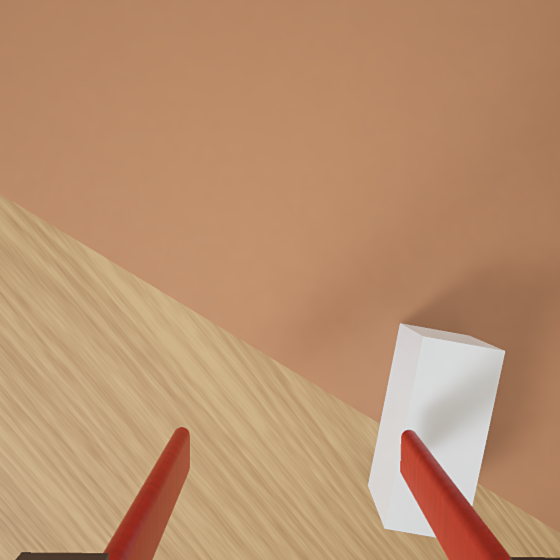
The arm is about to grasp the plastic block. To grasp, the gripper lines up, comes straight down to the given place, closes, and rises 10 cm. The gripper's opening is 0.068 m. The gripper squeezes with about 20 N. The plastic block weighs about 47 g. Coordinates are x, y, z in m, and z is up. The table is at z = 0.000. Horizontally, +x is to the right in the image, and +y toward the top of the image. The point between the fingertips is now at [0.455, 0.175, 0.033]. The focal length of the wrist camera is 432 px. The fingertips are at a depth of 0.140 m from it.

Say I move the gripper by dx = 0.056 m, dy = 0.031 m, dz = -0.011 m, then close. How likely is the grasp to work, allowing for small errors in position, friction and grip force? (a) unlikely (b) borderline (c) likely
c
